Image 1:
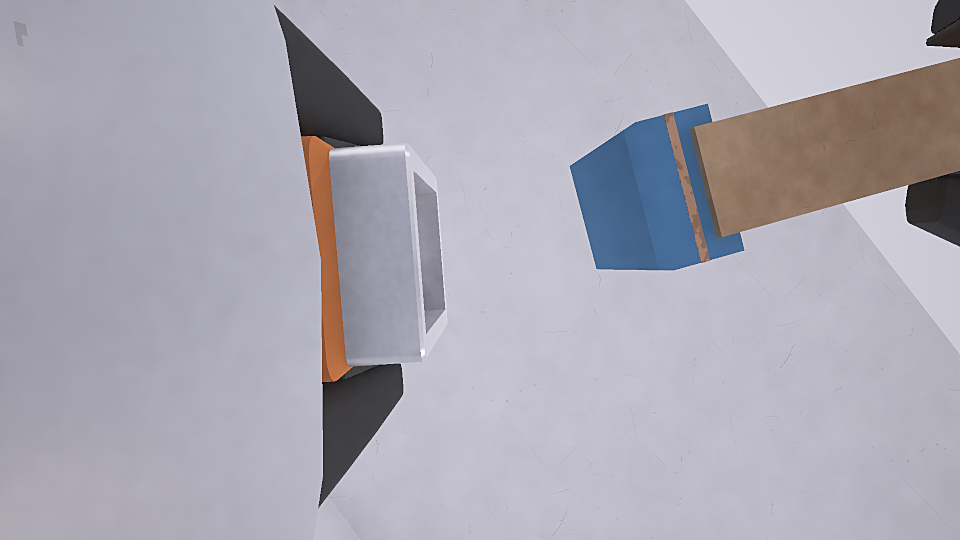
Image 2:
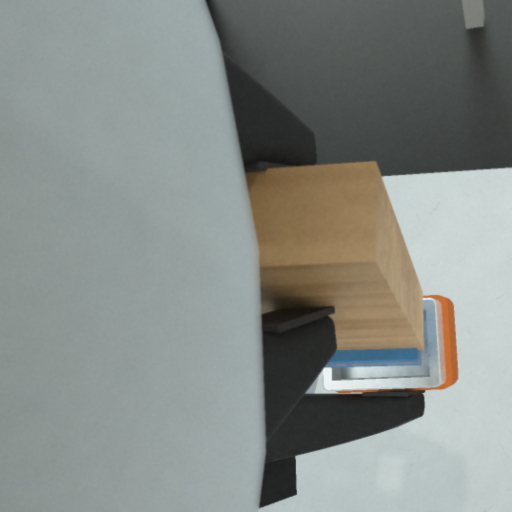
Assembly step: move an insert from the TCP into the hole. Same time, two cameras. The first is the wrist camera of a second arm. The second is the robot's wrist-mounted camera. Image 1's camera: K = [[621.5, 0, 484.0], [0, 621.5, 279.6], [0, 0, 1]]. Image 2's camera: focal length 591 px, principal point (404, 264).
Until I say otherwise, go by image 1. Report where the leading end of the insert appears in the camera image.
(607, 210)
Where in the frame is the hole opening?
(432, 251)
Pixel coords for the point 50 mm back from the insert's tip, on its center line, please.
(922, 125)
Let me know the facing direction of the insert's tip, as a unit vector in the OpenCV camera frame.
[-0.96, 0.26, -0.10]
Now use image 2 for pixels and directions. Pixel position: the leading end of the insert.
(362, 329)
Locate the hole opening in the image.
(378, 345)
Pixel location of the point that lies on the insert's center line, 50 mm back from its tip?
(303, 267)
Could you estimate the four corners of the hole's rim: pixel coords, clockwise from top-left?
(329, 315), (425, 308), (430, 376), (331, 380)
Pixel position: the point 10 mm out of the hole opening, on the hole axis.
(367, 346)
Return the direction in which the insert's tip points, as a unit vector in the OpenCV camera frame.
[0.12, 0.31, 0.94]
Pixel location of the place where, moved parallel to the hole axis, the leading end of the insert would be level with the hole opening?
(389, 330)
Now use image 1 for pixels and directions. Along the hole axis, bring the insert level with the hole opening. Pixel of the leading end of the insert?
(432, 223)
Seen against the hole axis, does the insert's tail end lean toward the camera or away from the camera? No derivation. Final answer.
away
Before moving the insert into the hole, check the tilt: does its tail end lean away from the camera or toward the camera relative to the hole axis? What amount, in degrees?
away, 7°
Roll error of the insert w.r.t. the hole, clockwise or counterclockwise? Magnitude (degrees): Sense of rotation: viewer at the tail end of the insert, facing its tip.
clockwise, 1°
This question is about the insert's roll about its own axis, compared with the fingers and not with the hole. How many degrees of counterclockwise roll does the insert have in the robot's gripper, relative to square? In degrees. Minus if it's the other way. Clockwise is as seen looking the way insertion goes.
-3
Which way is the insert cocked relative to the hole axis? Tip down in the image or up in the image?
down
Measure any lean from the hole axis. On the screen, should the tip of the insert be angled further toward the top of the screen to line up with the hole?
Yes
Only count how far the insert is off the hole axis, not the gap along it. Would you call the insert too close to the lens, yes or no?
No
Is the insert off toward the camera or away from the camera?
away from the camera
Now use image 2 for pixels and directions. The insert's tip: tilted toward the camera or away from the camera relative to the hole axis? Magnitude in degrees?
away, 7°
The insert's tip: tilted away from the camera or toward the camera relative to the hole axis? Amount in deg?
away, 7°
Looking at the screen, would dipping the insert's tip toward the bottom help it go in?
No
